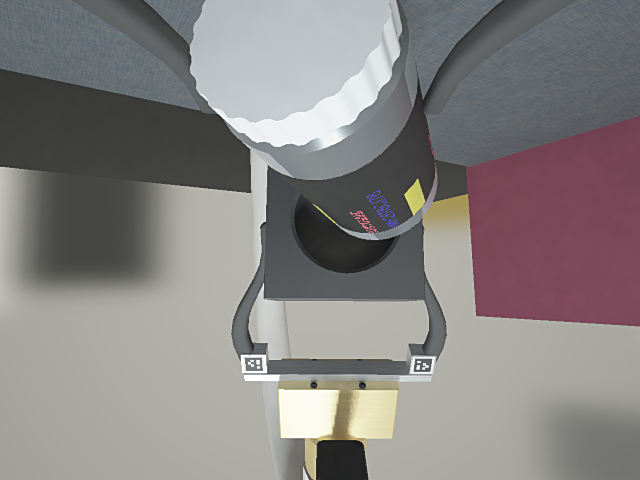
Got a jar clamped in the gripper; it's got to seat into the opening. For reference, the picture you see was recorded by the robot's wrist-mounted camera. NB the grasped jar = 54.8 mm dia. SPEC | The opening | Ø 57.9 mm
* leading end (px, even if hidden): (378, 185)
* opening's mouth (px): (346, 217)
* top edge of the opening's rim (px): (346, 166)
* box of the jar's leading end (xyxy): [328, 136, 433, 236]
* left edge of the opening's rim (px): (294, 217)
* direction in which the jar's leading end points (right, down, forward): [0.34, 0.23, 0.91]
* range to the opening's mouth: 22.1 cm
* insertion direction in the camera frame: [0.00, 0.16, 0.99]
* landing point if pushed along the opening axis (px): (370, 201)
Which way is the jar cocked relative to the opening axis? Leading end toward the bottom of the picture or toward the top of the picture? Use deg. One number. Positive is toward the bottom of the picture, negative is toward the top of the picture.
4.5
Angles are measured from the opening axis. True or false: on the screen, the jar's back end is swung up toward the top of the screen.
True
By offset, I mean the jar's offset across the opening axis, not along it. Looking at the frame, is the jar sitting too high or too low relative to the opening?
Too high
